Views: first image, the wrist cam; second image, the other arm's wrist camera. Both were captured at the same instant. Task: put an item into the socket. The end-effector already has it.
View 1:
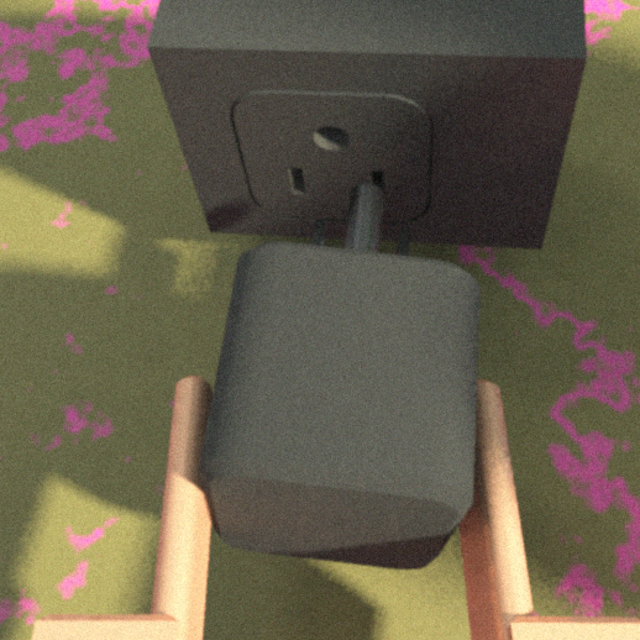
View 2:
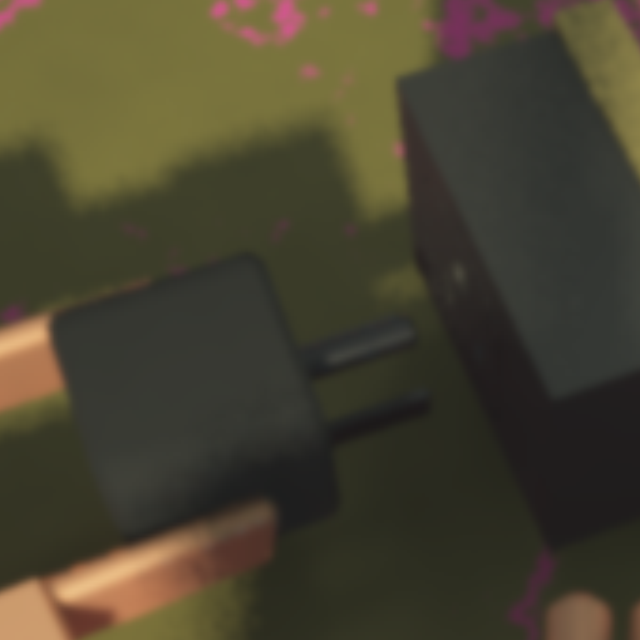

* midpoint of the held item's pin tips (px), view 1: (363, 214)
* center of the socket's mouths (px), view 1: (334, 163)
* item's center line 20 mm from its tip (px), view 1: (350, 335)
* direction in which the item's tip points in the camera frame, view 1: [0.11, -0.87, 0.48]
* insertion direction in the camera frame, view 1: [0.11, -0.87, 0.48]
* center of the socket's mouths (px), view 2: (461, 300)
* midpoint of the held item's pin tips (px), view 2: (414, 347)
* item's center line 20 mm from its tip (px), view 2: (282, 392)
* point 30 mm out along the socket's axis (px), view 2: (267, 365)
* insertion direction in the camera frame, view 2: [0.91, -0.34, 0.23]
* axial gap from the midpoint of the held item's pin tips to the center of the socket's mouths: 9.4 mm
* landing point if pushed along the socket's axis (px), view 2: (475, 327)
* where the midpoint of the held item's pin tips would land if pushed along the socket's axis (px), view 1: (369, 163)
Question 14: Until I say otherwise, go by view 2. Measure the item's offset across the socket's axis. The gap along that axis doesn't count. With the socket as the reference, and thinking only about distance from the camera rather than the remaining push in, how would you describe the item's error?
Closer to the camera than the target
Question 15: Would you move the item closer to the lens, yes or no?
No
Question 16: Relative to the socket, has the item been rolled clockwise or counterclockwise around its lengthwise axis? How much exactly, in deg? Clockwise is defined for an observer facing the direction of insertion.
7° clockwise
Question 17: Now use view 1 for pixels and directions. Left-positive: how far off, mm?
-5.3 mm
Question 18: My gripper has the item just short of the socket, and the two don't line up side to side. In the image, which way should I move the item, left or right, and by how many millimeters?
Left, 5.3 mm
